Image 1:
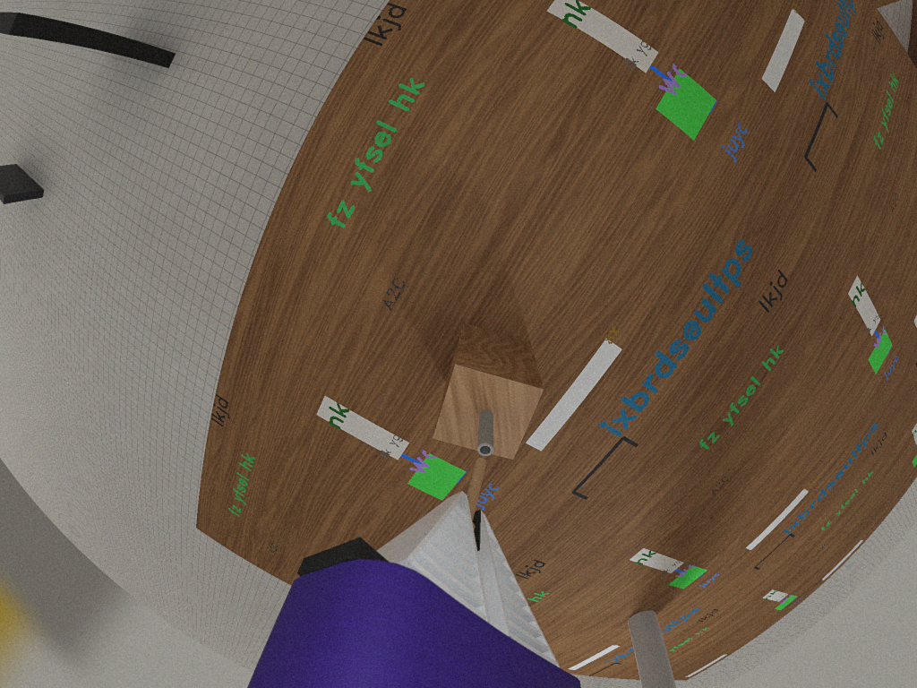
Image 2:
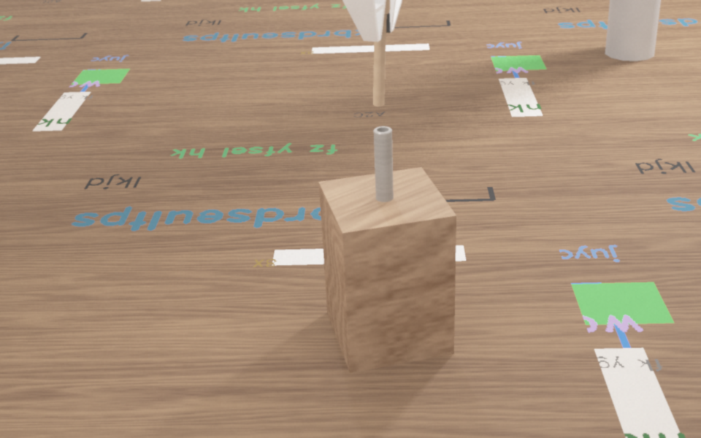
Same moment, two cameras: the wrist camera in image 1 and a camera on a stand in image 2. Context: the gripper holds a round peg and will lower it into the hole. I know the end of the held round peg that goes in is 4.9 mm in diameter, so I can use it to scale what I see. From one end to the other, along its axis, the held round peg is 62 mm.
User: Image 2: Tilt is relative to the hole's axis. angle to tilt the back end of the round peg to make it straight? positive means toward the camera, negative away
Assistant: -6°
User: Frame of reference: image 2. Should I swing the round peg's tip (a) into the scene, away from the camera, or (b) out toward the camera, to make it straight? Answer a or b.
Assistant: b
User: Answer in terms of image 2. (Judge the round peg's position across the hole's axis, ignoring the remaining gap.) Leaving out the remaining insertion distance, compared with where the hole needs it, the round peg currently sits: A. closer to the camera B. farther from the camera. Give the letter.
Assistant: A
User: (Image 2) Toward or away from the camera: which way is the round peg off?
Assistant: Toward the camera
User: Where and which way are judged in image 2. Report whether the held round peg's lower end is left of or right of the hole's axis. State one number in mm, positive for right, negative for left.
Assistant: -1
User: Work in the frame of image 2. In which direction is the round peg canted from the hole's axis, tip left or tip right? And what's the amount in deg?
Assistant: left, 2 degrees
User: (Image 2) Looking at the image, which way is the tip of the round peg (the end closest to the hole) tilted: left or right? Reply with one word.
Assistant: left
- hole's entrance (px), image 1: [485, 450]
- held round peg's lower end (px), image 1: [481, 461]
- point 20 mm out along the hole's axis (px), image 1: [484, 475]
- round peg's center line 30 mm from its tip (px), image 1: [470, 504]
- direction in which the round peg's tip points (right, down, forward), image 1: [0.19, -0.33, 0.93]
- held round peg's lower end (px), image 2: [378, 103]
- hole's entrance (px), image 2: [382, 129]
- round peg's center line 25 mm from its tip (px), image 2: [379, 50]
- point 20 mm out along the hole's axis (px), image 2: [381, 87]
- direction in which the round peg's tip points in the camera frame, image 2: [0.00, 0.82, 0.57]
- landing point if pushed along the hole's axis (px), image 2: [379, 132]
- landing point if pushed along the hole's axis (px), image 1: [481, 445]
